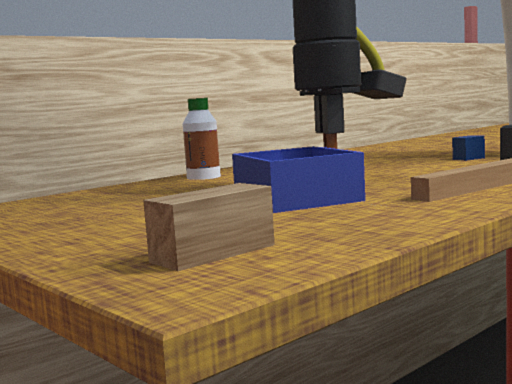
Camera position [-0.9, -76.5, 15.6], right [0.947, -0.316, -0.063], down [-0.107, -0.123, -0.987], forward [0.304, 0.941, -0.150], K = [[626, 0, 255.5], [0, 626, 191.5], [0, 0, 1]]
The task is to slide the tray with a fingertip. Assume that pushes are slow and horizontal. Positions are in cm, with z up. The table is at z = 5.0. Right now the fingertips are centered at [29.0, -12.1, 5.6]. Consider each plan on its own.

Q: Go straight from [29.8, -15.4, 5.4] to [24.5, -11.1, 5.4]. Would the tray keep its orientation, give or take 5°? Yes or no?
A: No

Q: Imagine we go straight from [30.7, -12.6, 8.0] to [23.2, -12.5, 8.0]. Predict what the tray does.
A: It slides, and turns counterclockwise by about 25° (seen from above).

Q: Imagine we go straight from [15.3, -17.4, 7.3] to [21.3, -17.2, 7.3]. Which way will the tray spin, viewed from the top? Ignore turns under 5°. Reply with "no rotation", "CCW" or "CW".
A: no rotation

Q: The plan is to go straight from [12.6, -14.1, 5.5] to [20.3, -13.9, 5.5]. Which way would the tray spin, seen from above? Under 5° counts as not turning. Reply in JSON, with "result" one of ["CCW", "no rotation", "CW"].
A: {"result": "CW"}

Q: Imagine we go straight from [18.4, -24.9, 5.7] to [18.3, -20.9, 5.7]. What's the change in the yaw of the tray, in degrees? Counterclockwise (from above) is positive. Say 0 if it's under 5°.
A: -14

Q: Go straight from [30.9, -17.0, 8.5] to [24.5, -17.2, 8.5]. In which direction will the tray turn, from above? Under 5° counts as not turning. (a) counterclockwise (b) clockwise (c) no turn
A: c

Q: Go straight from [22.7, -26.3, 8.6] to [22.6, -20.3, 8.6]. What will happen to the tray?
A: It slides along with almost no turn.

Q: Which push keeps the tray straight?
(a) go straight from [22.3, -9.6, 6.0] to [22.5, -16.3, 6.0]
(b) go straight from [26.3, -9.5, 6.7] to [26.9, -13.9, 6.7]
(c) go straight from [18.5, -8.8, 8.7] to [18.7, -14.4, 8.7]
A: (a)

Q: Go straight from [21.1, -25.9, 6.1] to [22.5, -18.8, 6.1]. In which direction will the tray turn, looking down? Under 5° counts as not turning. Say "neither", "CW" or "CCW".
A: neither

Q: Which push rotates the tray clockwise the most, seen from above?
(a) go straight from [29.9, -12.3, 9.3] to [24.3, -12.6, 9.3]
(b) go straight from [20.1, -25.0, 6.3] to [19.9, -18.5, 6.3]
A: (b)

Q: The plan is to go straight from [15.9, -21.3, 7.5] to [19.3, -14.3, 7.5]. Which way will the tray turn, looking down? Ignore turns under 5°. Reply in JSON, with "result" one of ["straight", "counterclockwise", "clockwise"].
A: {"result": "clockwise"}
